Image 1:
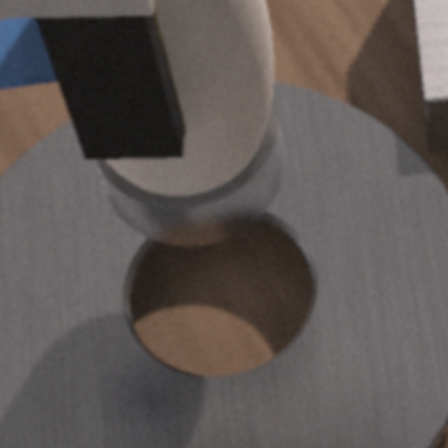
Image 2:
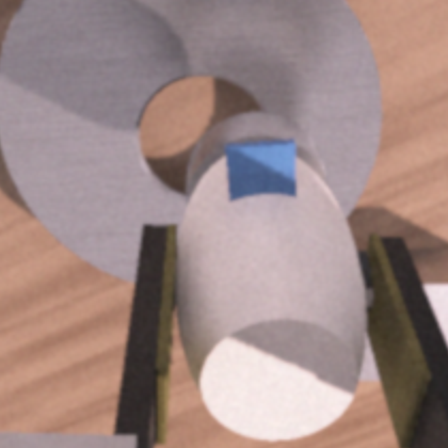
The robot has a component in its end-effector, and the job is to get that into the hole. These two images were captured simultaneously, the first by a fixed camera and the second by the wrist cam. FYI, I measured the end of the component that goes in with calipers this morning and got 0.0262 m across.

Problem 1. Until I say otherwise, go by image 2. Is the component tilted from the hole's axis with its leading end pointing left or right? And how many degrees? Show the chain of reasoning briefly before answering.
Leading end at (255, 175)
50 mm back along its center line: (273, 328)
If it were straight, that would be at (273, 328)
The difference has a component of 0.0 px left
At about 7.11 px/mm, that's 0.0 / 7.11 = 0.0 mm
Its rear end leans asin(0.0 / 50) = 0° that way
So: 0°
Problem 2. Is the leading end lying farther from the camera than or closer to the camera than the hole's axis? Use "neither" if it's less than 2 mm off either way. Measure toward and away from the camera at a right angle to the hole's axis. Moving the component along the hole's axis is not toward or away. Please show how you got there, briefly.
Image 2: leading end at (255, 175), hole at (204, 142)
Image 1: leading end at (195, 170), hole at (220, 288)
Let g be the gap along the axis, d the offset away from image 2's camera, and s the offset to the right in image 2
s ≈ 10.0 mm
In image 2 it looks 6.0 mm out along the axis: 0.38 g + 0.92 d - 0.07 s = 6.0
In image 1 it looks 17.5 mm out along the axis: 0.46 g - 0.15 d + 0.88 s = 17.5
Solving: g = 18.8 mm, d = -0.5 mm
So: neither
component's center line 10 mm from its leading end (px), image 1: (186, 134)
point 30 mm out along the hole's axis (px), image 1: (194, 191)
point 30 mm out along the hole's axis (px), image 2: (203, 207)
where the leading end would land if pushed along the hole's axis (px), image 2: (250, 137)
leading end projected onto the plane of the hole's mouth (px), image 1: (211, 231)
